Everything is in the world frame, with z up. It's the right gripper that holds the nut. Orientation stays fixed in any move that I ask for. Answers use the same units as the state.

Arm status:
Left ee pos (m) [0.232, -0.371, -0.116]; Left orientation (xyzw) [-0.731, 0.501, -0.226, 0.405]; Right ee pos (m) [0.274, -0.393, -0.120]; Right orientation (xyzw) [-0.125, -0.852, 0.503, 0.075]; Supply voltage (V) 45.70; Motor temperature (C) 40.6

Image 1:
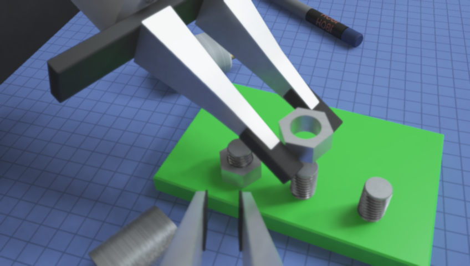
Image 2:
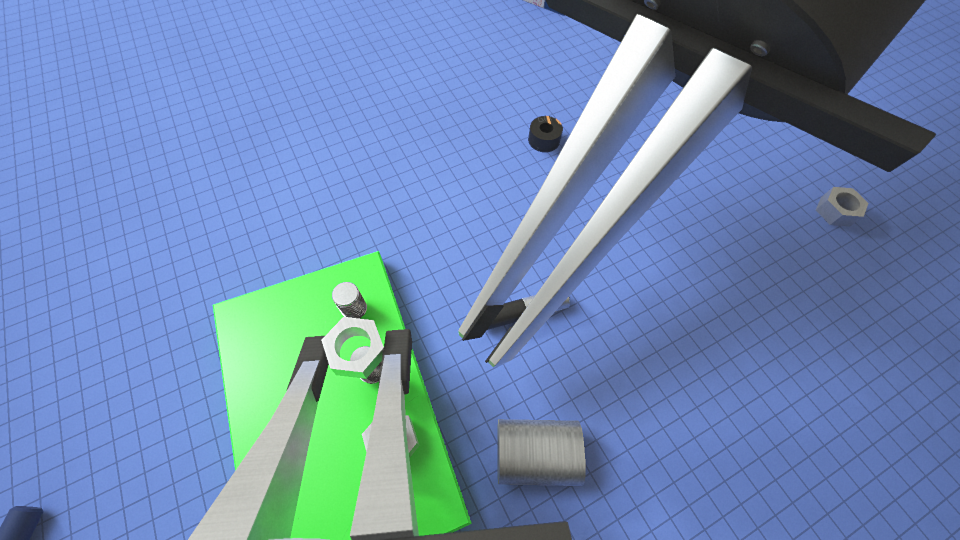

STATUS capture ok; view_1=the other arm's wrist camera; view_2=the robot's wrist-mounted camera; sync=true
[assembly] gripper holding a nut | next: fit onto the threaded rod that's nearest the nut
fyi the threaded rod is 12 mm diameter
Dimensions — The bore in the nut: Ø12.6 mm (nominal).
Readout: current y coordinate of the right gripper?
-0.393

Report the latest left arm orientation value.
[-0.731, 0.501, -0.226, 0.405]

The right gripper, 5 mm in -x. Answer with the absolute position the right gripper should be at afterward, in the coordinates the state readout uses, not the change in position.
[0.269, -0.393, -0.120]
